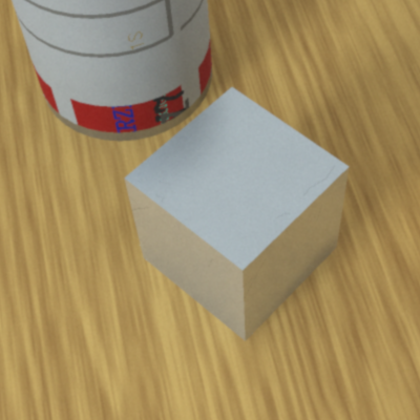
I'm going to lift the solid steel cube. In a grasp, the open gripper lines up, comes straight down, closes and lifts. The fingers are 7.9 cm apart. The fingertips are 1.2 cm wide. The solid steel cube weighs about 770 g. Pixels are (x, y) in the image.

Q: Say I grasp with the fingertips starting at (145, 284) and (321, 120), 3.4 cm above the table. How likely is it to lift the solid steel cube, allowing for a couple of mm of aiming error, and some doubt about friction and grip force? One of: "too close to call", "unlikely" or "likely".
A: likely
